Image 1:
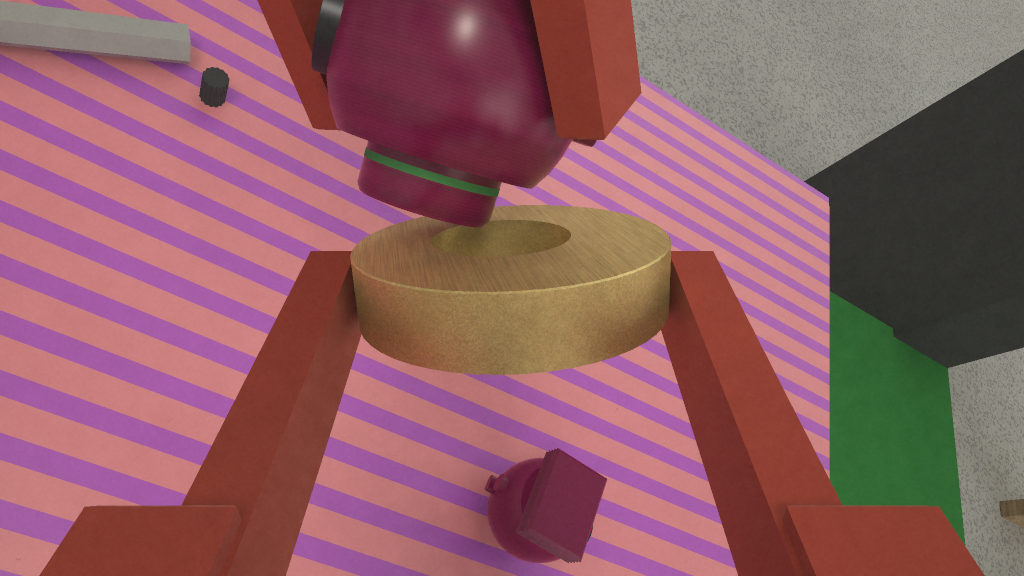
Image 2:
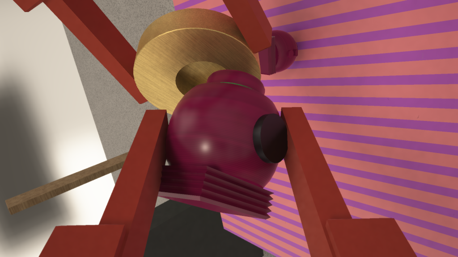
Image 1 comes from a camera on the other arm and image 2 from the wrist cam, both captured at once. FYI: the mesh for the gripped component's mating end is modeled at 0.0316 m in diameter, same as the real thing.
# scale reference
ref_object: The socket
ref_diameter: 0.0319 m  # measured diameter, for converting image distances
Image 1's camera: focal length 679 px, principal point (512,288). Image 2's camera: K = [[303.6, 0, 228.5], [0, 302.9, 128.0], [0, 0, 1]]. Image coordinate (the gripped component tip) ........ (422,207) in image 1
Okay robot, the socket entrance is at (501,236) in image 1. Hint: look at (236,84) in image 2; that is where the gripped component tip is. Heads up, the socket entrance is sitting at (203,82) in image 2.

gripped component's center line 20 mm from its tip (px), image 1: (447,122)
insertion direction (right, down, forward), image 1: [0.04, 0.94, 0.33]
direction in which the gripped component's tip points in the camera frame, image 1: [-0.30, 0.93, 0.19]
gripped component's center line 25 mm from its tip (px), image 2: (227,127)
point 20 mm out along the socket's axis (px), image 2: (203,110)
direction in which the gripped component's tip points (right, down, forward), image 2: [0.19, -0.93, 0.32]
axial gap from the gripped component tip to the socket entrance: 6.6 mm
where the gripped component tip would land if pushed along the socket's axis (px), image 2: (235,75)
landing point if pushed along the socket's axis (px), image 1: (425,234)
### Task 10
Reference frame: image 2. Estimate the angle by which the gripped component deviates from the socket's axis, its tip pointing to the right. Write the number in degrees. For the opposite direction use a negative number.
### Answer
13
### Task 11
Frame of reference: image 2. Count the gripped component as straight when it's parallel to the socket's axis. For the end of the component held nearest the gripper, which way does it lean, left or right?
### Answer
left
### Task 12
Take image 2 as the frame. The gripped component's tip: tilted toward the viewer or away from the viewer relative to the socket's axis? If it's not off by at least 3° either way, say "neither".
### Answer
toward
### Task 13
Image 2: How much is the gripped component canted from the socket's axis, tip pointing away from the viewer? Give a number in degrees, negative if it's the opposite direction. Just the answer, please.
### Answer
-17
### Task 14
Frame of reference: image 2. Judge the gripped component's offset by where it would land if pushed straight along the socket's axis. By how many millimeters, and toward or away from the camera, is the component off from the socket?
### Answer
5.2 mm toward the camera.
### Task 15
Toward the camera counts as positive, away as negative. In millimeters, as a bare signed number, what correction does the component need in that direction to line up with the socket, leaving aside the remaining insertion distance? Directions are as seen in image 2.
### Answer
-5.2
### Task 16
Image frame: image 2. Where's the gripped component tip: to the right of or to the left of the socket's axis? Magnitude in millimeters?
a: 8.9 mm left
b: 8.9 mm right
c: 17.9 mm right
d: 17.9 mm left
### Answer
c
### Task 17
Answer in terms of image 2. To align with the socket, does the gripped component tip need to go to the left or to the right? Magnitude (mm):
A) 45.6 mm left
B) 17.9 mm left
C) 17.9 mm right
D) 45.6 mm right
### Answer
B
